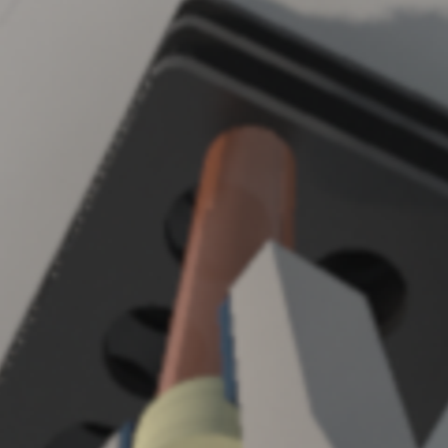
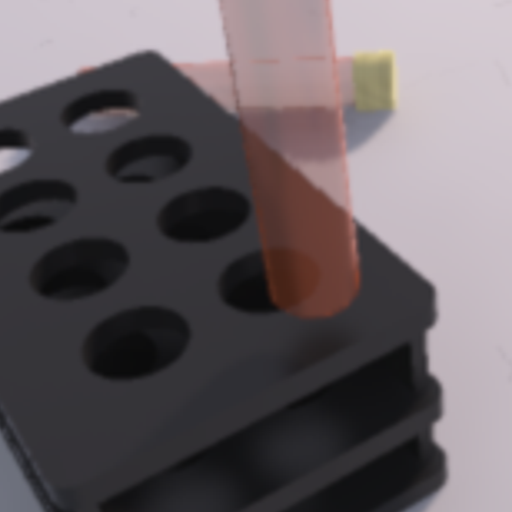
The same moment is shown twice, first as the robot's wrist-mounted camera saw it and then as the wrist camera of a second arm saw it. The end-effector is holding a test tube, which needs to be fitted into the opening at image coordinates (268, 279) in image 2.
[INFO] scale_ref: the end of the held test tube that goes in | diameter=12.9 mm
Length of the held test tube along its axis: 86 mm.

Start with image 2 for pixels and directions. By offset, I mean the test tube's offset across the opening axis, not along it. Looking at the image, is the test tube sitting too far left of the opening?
No

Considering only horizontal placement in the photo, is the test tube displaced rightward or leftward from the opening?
It's displaced rightward.

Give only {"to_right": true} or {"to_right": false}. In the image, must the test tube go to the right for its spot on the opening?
{"to_right": false}

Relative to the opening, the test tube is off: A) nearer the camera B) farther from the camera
A

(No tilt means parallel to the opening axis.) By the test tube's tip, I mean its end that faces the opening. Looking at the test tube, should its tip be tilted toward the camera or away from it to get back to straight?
toward

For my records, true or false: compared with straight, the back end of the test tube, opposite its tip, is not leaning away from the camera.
True

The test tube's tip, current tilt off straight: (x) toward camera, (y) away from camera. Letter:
y
